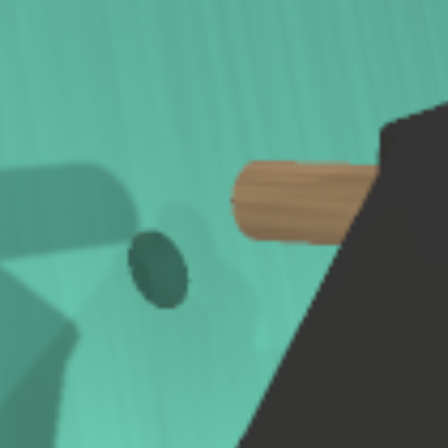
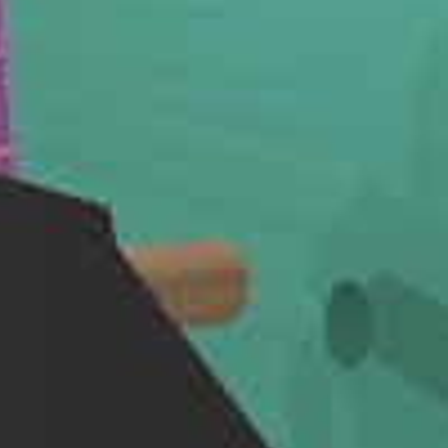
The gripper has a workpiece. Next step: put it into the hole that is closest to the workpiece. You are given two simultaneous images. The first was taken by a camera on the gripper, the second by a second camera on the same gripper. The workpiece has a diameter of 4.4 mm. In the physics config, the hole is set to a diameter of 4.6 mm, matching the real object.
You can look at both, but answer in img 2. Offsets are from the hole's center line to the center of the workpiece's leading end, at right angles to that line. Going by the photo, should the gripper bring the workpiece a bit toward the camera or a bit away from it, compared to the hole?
A bit toward the camera, 1.9 mm.
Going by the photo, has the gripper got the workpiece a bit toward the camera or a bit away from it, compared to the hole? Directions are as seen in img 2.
A bit away from the camera, 1.9 mm.
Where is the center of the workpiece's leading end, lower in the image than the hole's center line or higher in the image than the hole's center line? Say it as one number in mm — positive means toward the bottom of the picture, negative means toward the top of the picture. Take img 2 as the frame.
-2.4
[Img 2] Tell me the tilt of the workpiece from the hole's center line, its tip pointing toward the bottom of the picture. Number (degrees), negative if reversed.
-3
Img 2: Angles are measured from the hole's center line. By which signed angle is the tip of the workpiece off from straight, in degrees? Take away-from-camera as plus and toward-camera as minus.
+20°
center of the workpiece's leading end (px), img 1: [255, 200]
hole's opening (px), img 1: [159, 269]
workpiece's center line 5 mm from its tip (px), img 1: [326, 204]
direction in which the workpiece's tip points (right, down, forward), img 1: [-0.81, -0.08, 0.58]
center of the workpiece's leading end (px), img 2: [220, 282]
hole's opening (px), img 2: [347, 324]
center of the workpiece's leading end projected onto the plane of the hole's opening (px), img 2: [327, 279]
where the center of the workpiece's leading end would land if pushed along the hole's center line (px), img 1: [177, 232]
